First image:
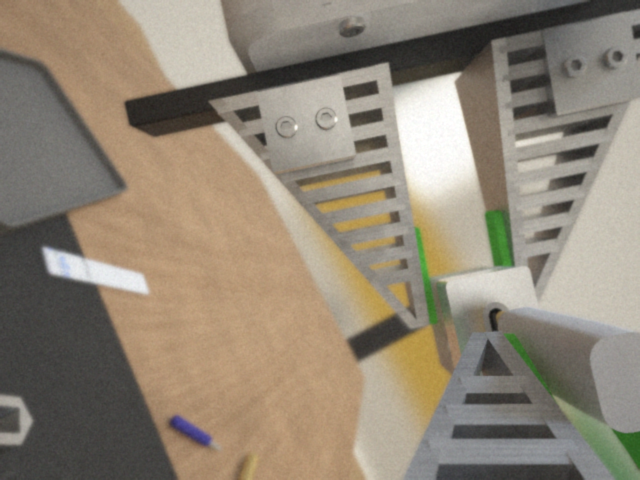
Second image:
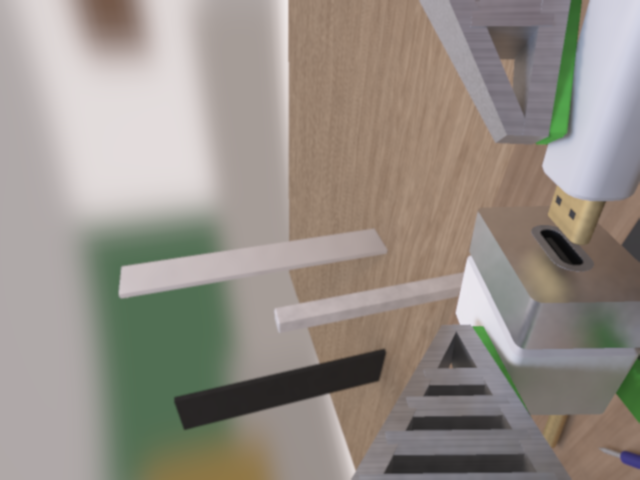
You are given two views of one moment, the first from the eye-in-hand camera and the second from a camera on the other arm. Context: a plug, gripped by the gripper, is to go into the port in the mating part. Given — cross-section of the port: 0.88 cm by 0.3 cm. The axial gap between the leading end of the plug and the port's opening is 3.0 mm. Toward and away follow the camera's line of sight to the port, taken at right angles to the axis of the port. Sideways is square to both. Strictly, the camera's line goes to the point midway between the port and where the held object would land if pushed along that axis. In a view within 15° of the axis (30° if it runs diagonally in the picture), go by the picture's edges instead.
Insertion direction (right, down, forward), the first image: [0.03, 0.06, 1.00]
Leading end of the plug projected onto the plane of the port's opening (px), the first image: [499, 330]
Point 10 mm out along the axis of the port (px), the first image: [522, 339]
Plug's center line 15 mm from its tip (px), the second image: [606, 117]
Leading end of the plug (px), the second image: [567, 228]
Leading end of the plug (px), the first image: [505, 332]
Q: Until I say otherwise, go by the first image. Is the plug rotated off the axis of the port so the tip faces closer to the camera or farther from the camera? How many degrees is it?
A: 0.4° closer
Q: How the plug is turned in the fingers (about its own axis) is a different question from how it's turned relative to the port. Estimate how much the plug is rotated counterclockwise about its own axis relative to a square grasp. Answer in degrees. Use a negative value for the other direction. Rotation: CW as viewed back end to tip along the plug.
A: 10.7
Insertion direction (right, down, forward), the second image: [0.03, 0.82, 0.57]
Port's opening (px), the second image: [560, 246]
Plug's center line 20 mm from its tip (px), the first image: [565, 356]
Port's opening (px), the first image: [499, 330]
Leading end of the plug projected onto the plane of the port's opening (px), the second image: [560, 246]
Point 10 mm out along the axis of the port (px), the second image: [584, 181]
